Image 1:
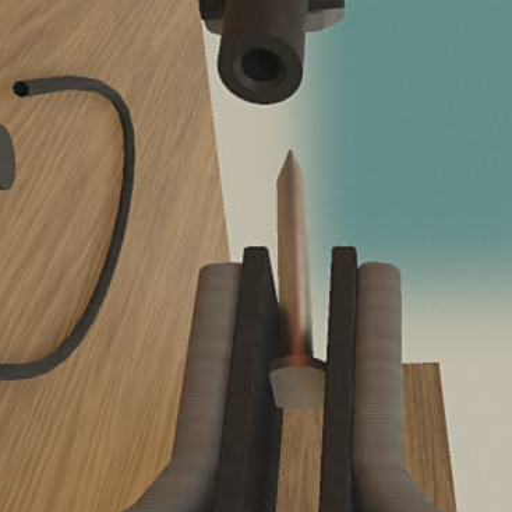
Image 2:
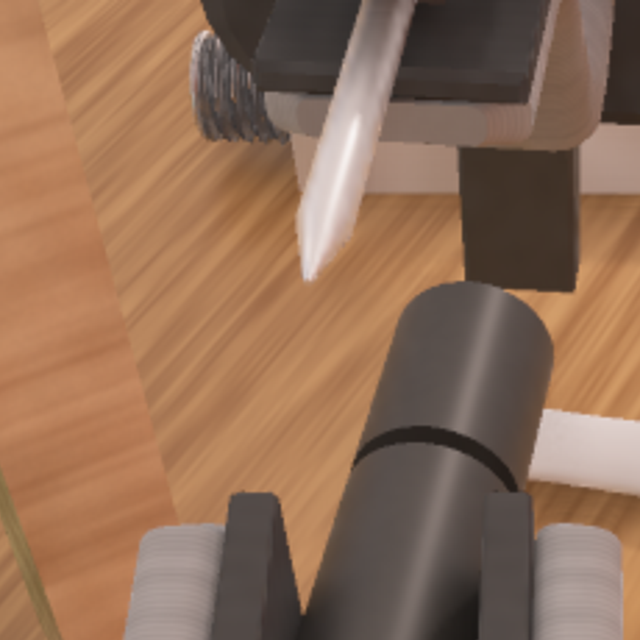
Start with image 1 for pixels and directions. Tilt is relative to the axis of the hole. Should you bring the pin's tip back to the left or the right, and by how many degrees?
The right, 4°

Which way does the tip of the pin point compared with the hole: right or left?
Left

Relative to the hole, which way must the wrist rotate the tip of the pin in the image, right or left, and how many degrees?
Right, 4 degrees

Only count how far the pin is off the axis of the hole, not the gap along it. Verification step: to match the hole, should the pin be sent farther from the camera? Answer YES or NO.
NO

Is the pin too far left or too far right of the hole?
right

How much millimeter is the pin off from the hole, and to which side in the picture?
3.4 mm to the right

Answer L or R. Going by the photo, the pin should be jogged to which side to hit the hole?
L
